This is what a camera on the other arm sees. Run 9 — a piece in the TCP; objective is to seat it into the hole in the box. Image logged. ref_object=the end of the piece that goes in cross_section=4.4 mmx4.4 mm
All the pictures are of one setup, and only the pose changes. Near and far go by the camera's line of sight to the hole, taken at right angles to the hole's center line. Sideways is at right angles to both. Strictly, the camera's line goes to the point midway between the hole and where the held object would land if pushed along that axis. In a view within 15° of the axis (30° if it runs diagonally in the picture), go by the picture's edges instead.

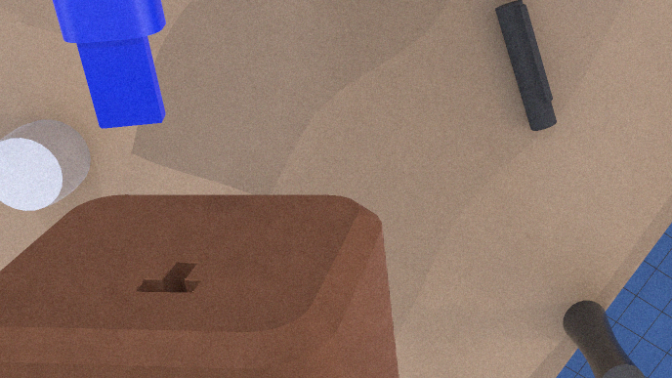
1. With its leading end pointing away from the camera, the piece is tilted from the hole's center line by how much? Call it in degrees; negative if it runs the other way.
0
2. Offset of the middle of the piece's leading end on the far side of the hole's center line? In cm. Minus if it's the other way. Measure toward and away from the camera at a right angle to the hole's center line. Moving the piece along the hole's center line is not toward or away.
-0.13
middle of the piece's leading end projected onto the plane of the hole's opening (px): (179, 283)

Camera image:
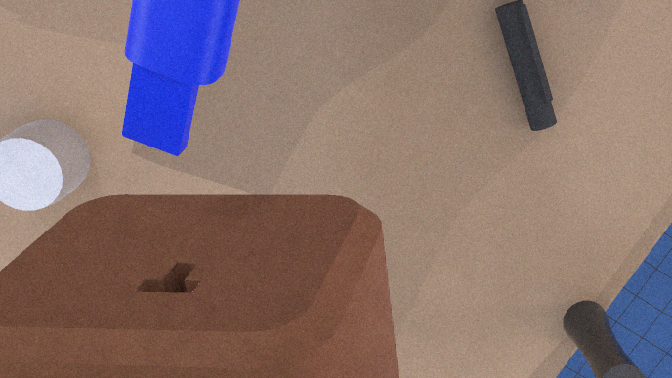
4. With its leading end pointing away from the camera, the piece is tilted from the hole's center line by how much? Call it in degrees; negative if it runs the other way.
13
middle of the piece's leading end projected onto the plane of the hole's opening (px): (194, 272)

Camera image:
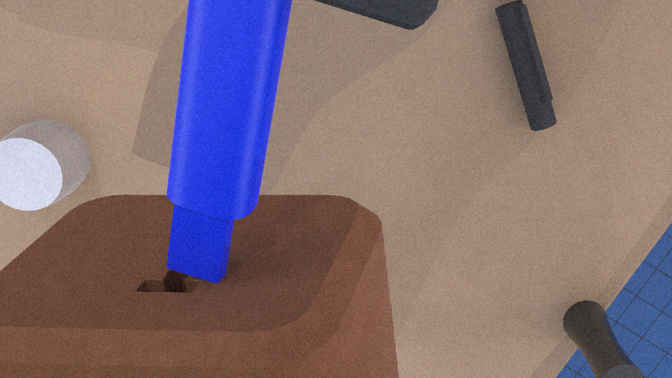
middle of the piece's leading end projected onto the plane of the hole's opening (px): (205, 272)

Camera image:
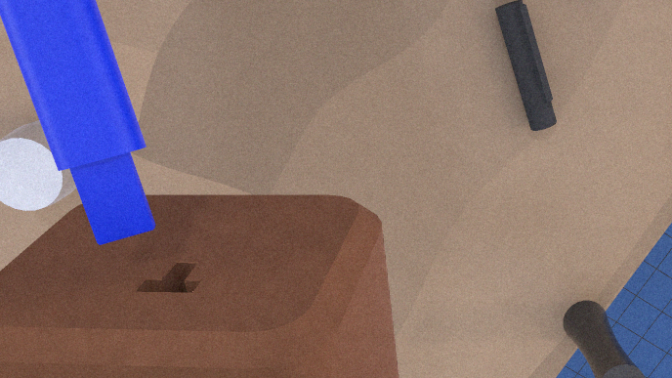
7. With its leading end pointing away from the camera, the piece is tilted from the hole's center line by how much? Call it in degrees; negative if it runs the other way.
-18
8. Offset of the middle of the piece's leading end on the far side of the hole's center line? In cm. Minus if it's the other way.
0.14
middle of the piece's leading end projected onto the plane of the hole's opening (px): (142, 276)

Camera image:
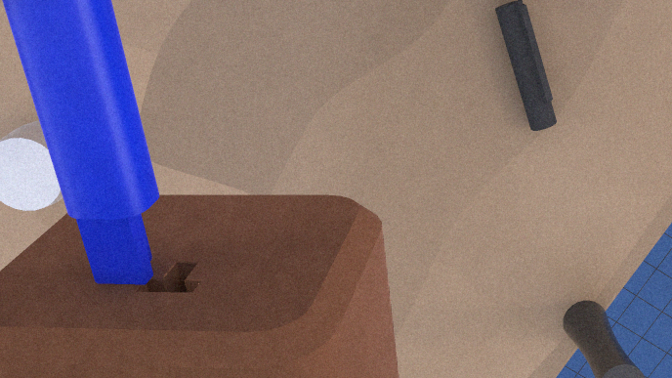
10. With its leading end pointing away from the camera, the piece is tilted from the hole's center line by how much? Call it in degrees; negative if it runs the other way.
0
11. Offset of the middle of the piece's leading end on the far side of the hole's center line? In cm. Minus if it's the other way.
0.24
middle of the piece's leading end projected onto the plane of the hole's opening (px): (133, 272)

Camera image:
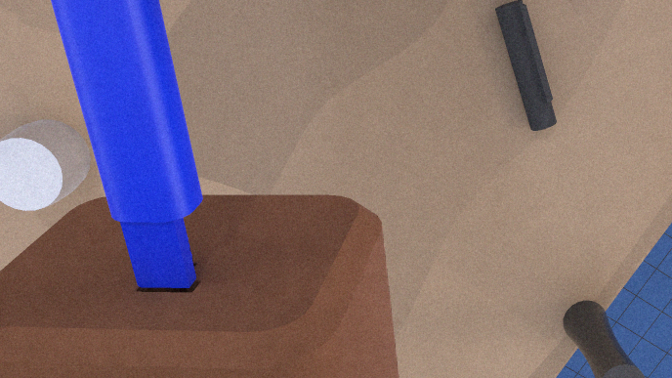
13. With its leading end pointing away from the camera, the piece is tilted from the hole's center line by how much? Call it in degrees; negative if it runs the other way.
0
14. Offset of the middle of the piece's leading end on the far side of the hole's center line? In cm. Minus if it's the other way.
0.00
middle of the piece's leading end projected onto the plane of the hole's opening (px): (175, 276)

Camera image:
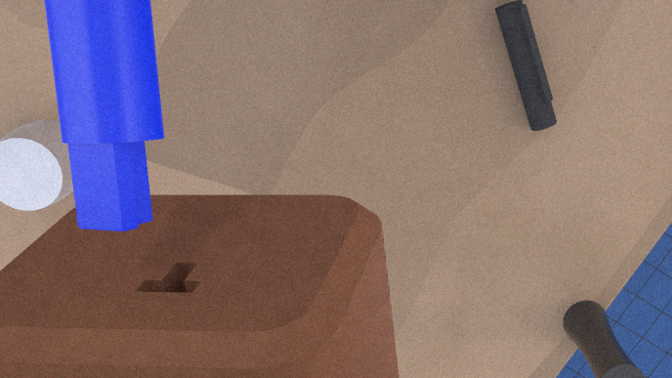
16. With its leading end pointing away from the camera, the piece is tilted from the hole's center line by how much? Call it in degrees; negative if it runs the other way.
-15
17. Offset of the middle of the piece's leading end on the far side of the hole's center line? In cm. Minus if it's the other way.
-0.39
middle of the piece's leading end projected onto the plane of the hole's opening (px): (146, 307)

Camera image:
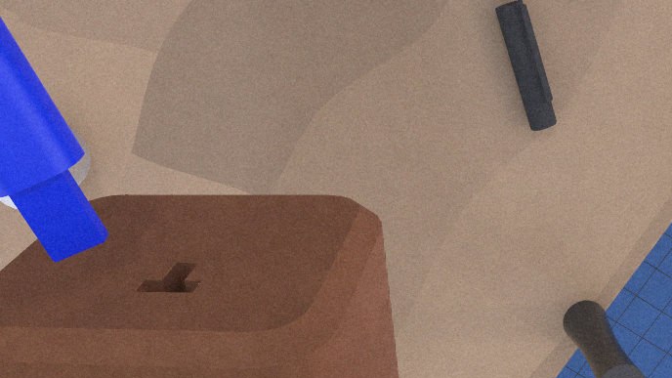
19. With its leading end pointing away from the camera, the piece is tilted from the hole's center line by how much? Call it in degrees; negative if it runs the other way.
-10
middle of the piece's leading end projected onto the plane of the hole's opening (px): (98, 280)
